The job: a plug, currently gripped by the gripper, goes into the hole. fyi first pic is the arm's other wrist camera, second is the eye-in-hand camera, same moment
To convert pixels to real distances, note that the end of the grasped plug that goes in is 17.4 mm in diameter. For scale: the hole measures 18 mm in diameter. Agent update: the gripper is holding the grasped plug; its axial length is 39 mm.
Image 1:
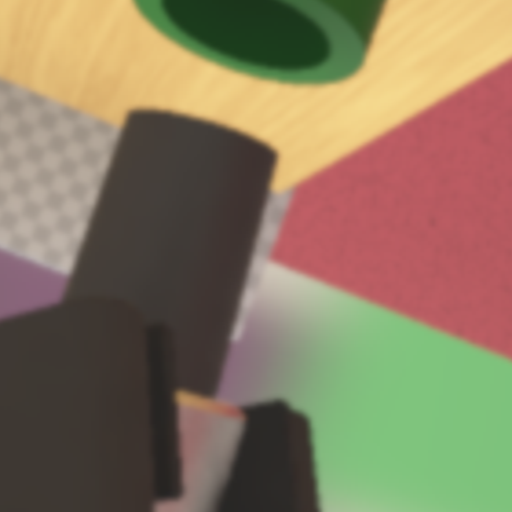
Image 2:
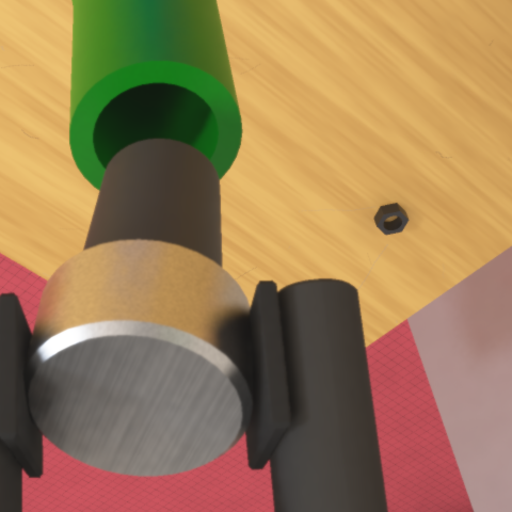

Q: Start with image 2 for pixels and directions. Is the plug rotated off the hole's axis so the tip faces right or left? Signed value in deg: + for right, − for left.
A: 7
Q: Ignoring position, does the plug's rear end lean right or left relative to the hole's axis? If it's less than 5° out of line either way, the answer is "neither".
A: left
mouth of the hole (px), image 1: (244, 27)
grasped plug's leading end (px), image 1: (202, 135)
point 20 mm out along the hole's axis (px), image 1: (174, 210)
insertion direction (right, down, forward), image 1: [0.36, -0.93, 0.09]
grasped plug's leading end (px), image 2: (161, 187)
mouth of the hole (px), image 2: (155, 137)
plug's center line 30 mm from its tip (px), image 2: (141, 348)
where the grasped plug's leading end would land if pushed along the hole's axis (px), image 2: (156, 137)
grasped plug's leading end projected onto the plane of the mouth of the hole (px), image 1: (244, 26)
